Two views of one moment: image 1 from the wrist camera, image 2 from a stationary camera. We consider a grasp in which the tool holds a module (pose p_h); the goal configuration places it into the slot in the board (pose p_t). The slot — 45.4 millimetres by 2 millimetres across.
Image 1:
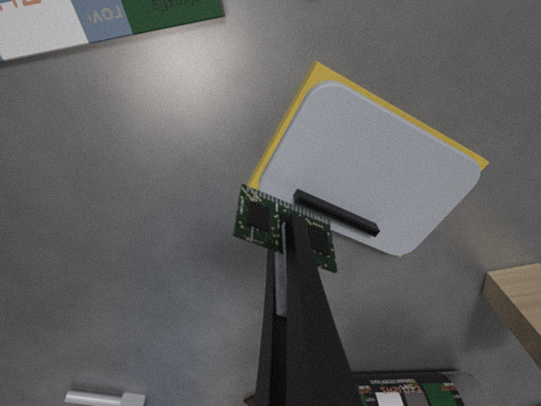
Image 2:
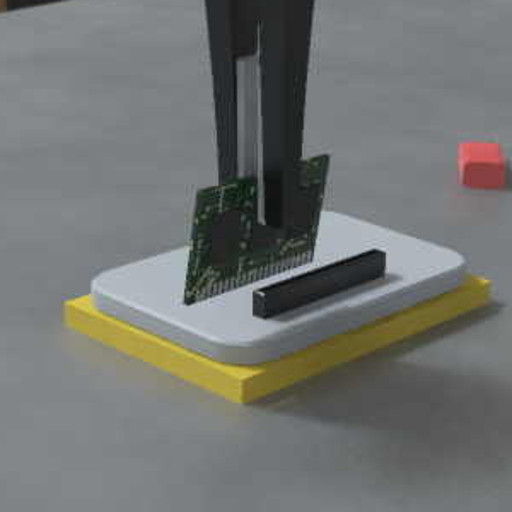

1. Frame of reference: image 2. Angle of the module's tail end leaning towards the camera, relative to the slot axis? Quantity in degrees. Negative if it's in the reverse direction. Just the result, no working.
+6

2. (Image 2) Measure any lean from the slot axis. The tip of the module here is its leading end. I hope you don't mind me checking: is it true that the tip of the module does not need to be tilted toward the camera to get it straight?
No

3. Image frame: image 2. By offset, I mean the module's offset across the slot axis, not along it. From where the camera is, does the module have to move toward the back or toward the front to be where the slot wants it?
back

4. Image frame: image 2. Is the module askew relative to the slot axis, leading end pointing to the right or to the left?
Left

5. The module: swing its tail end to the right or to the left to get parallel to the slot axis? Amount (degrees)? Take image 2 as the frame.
Left, 6°

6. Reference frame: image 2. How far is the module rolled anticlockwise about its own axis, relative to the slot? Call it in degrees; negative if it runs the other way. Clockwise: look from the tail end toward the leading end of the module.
+1

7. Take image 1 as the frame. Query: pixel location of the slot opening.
(339, 217)

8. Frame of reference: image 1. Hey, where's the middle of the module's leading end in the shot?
(286, 203)

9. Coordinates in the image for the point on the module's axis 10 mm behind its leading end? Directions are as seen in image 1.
(286, 218)

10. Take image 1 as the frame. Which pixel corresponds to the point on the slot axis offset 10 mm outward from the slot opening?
(343, 230)

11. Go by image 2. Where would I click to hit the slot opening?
(322, 270)

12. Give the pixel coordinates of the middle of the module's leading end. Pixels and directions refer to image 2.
(250, 282)

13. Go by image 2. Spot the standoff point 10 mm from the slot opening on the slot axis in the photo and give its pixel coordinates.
(323, 234)

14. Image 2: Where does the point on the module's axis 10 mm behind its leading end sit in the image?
(255, 247)

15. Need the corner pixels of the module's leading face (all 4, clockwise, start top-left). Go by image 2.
(183, 303), (307, 260), (311, 262), (188, 306)

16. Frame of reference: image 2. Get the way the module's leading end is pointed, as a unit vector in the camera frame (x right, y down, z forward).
[-0.15, 0.86, 0.49]

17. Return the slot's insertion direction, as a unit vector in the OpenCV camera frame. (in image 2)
[-0.04, 0.92, 0.39]

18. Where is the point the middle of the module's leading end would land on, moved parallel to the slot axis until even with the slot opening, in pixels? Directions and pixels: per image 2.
(249, 298)

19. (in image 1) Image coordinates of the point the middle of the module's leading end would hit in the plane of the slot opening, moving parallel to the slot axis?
(285, 198)
